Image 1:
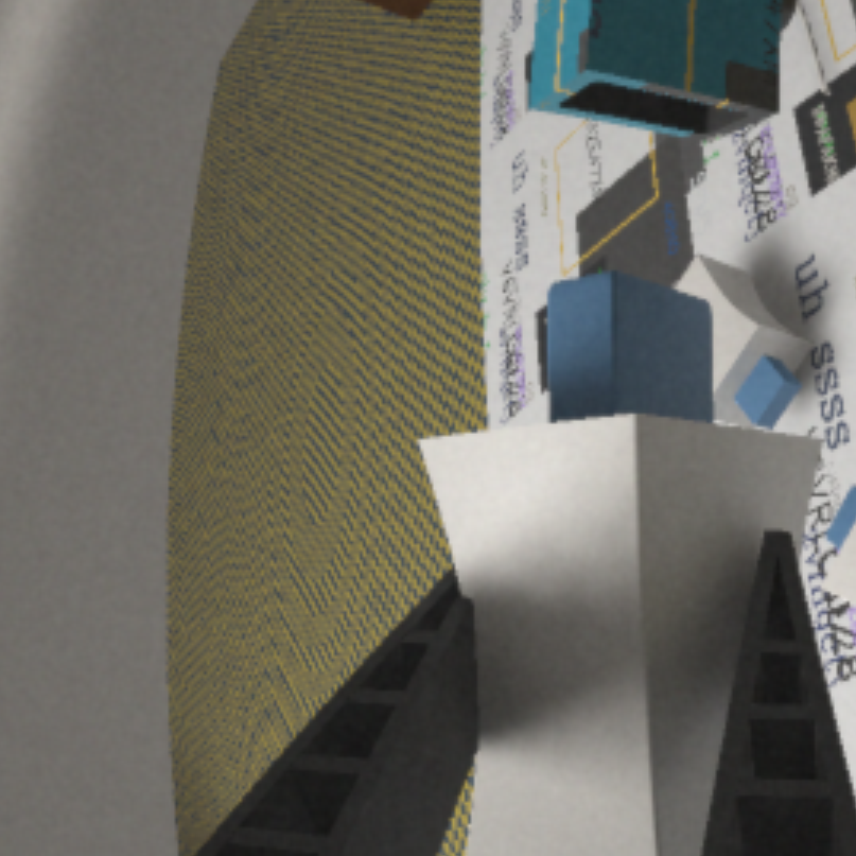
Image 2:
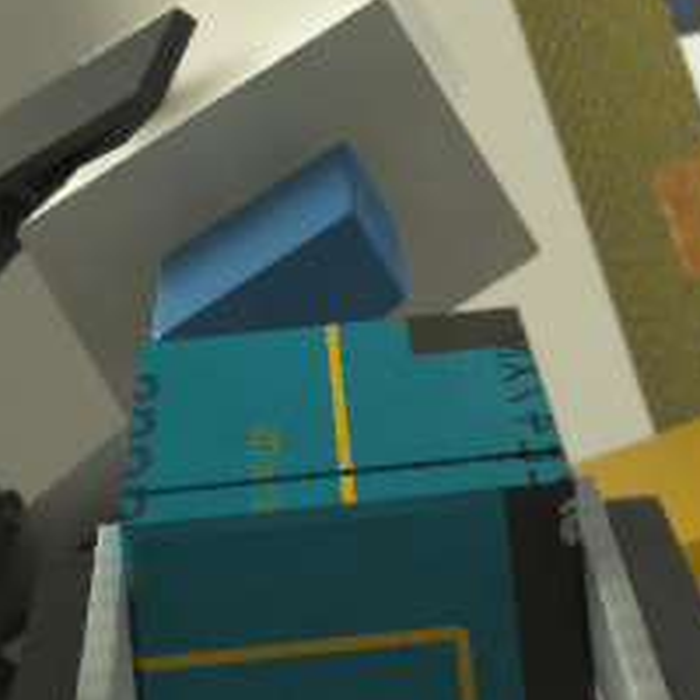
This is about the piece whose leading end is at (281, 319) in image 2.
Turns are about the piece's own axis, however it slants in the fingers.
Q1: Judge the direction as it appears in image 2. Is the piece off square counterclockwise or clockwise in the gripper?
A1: Clockwise
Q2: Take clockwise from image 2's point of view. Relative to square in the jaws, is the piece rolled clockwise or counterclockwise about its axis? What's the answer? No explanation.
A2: Clockwise
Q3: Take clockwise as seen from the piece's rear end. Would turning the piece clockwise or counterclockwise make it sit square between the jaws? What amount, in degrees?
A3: Clockwise, 21°
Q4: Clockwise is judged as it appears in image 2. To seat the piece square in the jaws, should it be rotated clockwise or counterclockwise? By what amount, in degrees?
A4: Counterclockwise, 21°
